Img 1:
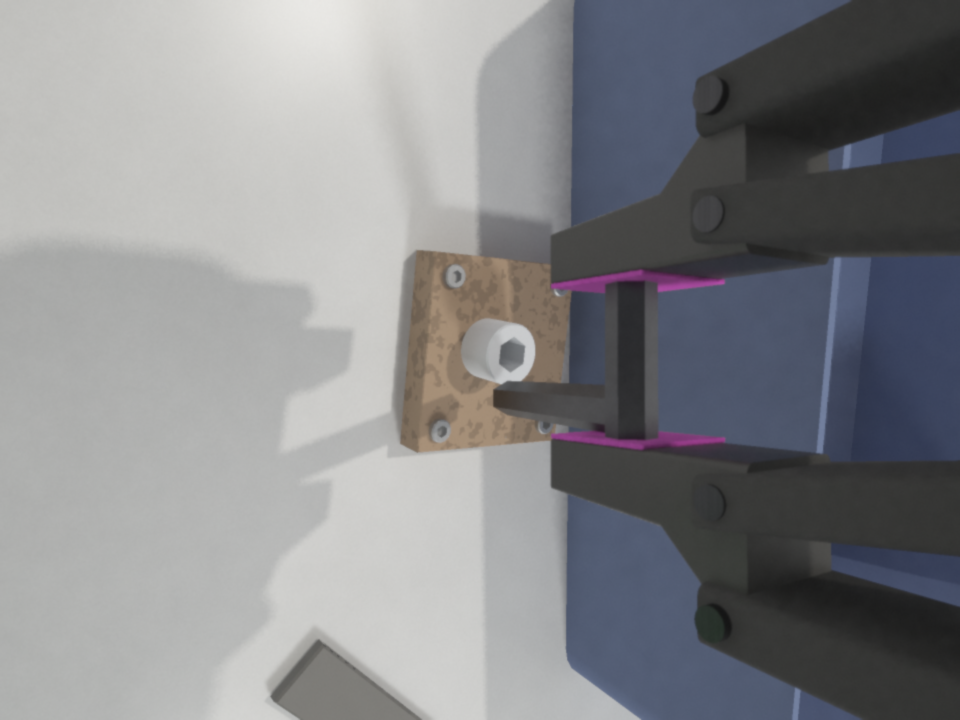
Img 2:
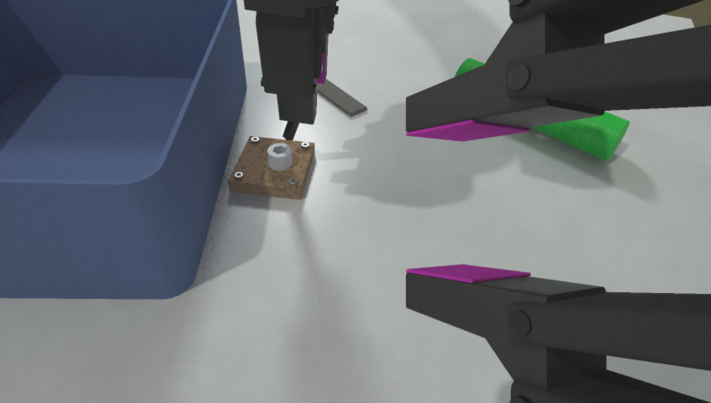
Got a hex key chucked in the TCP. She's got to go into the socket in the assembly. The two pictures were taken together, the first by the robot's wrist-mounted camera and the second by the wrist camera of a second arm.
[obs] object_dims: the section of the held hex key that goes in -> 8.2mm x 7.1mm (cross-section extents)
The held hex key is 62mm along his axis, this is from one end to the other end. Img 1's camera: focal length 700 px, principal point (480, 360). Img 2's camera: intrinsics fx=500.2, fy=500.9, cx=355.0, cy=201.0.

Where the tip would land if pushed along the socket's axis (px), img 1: (496, 394)
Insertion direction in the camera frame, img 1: [-0.59, -0.16, 0.79]
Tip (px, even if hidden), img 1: (506, 397)
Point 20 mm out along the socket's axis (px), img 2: (277, 123)
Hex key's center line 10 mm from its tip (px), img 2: (291, 126)
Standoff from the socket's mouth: 4.0 mm
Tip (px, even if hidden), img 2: (288, 136)
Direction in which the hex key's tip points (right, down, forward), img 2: [-0.34, 0.54, 0.77]

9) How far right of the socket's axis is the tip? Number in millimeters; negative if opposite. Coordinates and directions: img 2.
6.1

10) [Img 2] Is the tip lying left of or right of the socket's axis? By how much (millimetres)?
6.1 mm right
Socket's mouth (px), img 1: (512, 354)
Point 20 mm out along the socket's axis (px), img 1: (568, 369)

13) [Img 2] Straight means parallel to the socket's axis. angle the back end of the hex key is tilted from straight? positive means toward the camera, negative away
+15°

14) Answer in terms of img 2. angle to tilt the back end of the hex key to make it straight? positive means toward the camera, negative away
-15°
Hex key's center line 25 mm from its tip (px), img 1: (548, 402)
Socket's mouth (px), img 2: (279, 149)
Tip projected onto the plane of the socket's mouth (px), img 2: (288, 141)
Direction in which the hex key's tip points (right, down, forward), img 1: [-0.30, 0.01, 0.95]

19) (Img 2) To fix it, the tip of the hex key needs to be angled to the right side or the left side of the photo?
It needs to be angled to the right side.

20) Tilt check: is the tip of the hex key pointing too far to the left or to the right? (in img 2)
left

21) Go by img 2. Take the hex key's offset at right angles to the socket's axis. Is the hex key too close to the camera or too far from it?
Too far

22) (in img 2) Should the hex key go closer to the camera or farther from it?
Closer
